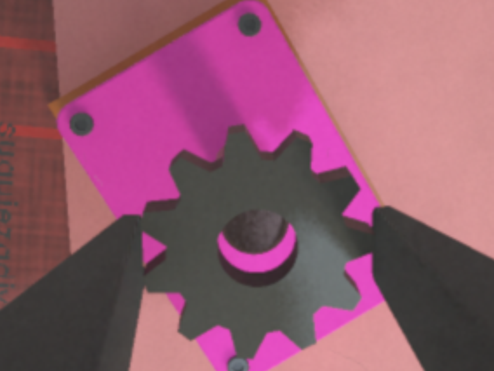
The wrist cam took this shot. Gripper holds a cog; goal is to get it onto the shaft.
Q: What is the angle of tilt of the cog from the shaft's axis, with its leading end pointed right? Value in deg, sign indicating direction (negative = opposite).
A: 2
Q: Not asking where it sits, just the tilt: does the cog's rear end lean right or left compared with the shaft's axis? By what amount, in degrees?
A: Left, 2°
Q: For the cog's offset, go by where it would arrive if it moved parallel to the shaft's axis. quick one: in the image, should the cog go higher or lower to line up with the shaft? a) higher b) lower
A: a
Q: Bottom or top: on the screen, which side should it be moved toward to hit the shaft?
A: top
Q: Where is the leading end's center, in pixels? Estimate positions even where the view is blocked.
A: (256,235)
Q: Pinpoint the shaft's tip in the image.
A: (254,222)
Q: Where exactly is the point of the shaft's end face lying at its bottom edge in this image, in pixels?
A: (255,251)
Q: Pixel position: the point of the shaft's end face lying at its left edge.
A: (224,222)
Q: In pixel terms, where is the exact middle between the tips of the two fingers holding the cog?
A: (258,244)
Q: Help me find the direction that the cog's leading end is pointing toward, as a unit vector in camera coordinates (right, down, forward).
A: [-0.08, -0.23, 0.97]
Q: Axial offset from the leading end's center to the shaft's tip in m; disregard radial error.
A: Can't tell exactly from nearly end-on: roughly 0.0000 to 0.0160 m. A side view would help.
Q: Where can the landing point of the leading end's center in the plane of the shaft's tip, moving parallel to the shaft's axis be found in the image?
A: (255,230)
